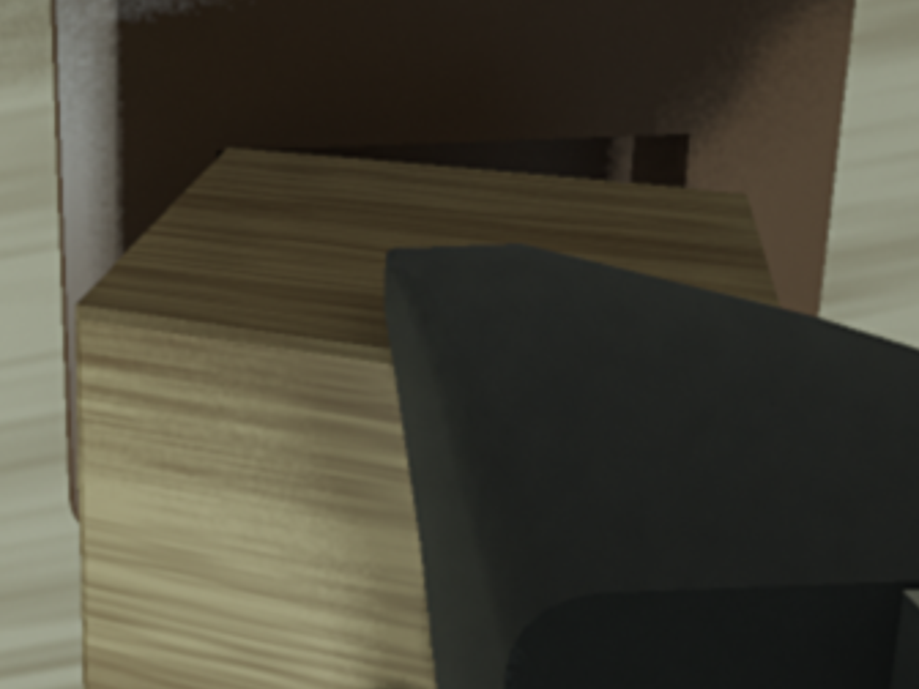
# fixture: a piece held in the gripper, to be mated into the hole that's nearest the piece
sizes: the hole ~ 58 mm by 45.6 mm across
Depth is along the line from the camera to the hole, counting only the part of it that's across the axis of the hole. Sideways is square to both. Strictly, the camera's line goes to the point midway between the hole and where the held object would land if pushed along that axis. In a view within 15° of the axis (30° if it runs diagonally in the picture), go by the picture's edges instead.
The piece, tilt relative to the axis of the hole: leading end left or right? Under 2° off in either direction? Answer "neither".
right
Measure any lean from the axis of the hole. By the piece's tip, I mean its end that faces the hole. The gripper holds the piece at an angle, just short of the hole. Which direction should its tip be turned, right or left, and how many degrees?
Left, 17 degrees
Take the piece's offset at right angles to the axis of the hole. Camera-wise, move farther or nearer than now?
Farther
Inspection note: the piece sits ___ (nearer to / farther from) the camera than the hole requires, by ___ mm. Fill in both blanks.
Nearer to, 4.9 mm
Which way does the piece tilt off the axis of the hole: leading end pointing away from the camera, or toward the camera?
away
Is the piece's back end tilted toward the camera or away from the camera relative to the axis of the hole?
toward
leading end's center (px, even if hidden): [463, 345]
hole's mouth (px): [446, 312]
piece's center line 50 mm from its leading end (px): [399, 596]
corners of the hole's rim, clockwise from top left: [216, 150], [690, 133], [661, 464], [218, 480]
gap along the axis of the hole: 15.9 mm
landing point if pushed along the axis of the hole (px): [424, 284]
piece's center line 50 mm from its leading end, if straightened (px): [659, 655]
